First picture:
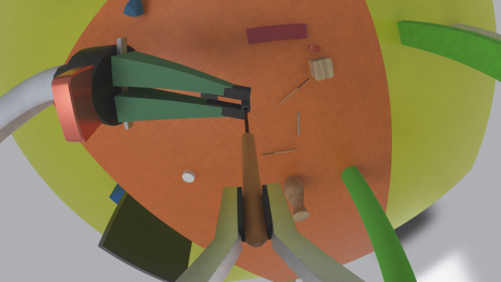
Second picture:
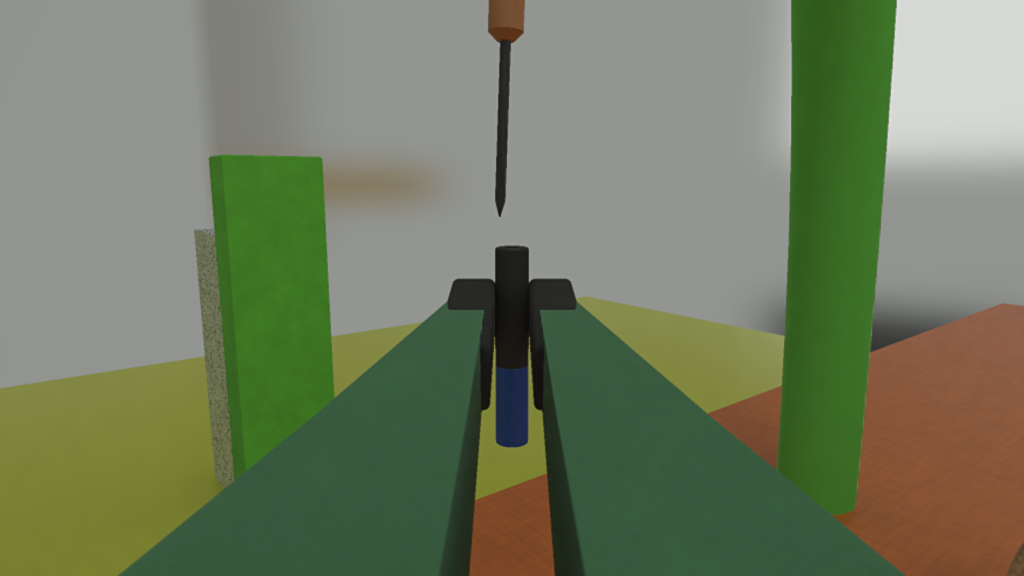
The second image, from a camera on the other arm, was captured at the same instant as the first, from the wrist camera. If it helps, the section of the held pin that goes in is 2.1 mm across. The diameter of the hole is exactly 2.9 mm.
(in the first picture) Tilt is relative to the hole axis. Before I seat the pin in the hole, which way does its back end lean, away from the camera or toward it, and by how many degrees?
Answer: Away from the camera, by 2 degrees.
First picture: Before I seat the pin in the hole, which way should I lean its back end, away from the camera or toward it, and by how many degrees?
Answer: Toward the camera, by 2 degrees.
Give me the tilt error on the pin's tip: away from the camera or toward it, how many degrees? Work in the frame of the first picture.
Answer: Toward the camera, 2°
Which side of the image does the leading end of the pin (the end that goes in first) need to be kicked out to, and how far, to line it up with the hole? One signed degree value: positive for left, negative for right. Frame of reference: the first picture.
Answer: -2°
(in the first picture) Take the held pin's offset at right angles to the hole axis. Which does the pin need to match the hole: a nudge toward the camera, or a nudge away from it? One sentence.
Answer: It needs a nudge away from the camera.
